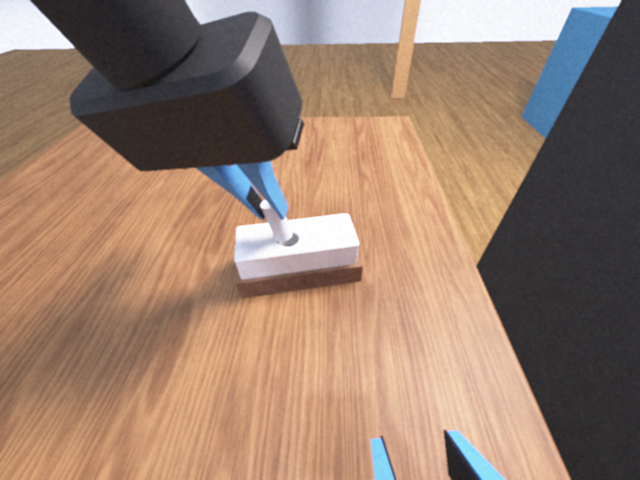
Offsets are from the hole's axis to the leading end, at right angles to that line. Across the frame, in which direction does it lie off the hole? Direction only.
left

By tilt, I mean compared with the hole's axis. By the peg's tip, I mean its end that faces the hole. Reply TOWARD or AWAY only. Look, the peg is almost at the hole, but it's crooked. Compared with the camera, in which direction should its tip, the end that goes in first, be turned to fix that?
AWAY

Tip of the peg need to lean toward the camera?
No

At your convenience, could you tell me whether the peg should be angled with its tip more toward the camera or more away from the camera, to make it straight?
Away

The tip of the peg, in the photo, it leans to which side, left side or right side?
right

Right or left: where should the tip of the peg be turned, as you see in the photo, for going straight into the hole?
left
